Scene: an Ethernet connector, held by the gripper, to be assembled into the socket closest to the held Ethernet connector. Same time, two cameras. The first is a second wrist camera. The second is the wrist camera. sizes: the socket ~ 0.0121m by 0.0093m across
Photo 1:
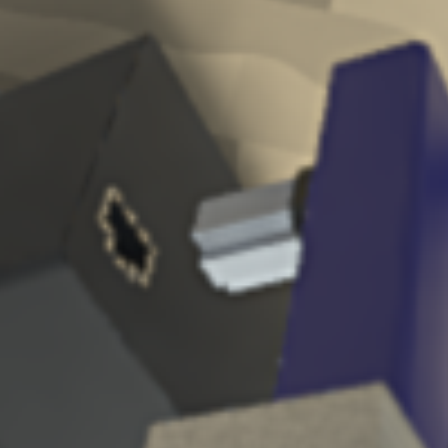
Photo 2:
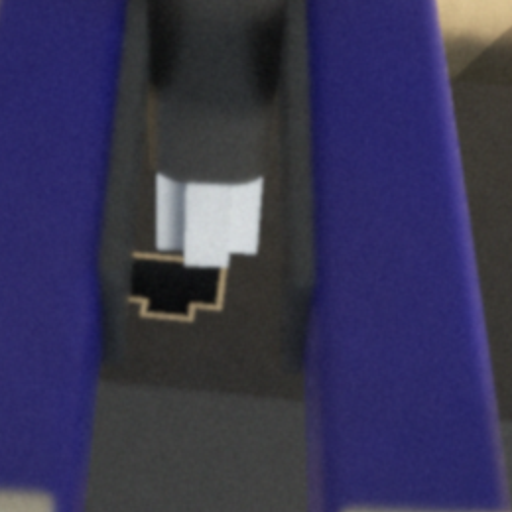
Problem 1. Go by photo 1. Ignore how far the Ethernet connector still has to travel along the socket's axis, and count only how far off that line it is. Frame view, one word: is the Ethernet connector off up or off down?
down
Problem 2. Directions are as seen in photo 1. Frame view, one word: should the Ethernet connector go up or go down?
up
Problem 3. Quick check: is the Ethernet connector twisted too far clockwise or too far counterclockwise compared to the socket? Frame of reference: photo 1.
counterclockwise
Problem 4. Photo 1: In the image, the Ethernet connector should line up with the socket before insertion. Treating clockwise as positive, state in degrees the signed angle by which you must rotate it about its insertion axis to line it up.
+4°
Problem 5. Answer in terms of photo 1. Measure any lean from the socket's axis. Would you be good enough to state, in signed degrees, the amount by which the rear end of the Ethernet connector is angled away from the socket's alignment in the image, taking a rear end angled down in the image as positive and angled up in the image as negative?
+3°
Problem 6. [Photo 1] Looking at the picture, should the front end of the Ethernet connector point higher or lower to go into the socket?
lower
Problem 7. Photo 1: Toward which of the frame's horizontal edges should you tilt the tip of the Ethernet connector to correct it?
Toward the bottom edge
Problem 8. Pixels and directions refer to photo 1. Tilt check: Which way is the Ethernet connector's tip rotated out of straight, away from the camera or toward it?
The tip is rotated 4° away from the camera.
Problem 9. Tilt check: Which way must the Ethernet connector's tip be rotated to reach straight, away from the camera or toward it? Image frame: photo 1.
The tip must be rotated 4° toward the camera.
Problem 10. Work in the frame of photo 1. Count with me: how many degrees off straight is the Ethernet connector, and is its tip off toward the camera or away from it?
4 degrees, away from the camera.
